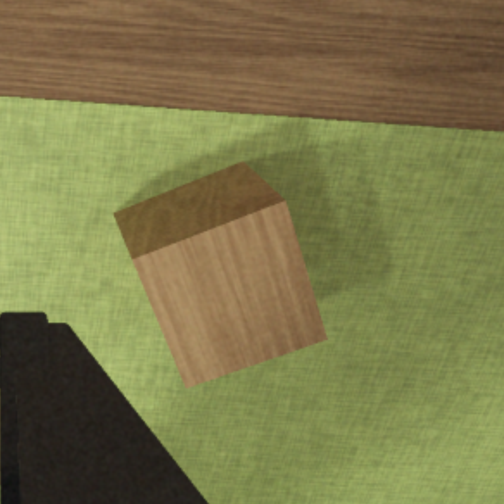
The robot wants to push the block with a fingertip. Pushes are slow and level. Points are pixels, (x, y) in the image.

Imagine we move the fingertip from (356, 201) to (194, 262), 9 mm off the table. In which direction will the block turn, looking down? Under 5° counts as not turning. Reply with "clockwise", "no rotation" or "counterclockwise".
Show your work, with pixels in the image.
In the image, it goes mostly left.
The center of mass is at (214, 273). Projected to the push's height, it's at (205, 258).
The push's line passes through the center of mass.
Pushing left, through the center of mass, slides it with almost no turn.
Answer: no rotation
